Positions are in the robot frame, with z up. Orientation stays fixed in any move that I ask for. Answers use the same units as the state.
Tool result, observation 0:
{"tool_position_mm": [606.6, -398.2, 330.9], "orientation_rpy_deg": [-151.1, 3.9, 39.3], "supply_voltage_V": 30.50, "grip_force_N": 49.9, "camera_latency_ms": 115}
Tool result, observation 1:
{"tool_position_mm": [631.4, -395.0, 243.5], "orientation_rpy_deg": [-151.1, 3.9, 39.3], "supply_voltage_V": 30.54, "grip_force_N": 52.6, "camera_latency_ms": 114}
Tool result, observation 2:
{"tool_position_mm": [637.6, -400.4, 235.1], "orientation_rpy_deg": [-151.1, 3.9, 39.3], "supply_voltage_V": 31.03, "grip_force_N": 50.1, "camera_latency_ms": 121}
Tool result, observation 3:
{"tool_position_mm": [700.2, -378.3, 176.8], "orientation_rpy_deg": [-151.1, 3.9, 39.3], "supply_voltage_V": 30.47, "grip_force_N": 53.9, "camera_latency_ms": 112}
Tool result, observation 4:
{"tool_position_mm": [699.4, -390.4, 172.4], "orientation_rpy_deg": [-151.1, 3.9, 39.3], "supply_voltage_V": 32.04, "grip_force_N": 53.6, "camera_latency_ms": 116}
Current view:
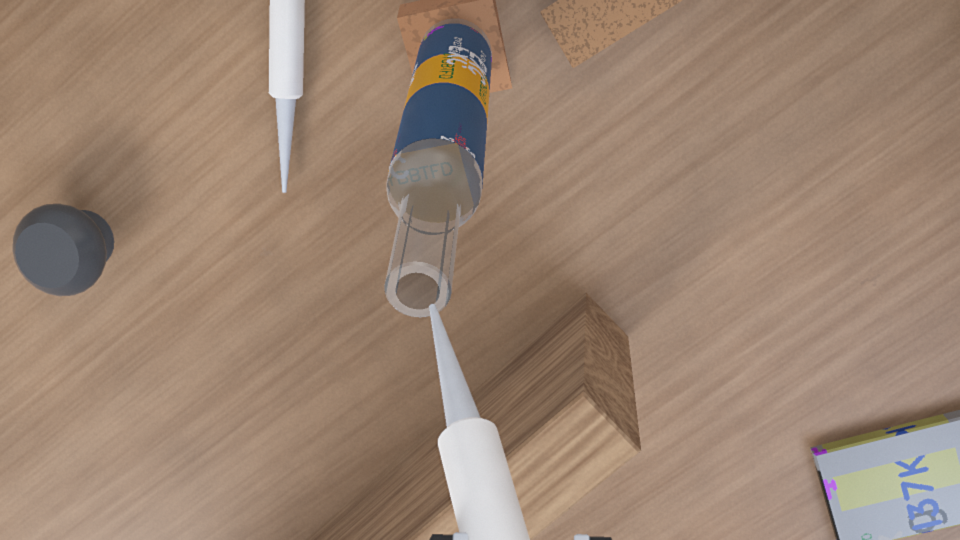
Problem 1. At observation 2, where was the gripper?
[637.6, -400.4, 235.1]
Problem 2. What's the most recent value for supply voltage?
32.04 V
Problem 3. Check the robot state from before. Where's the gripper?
[699.4, -390.4, 172.4]
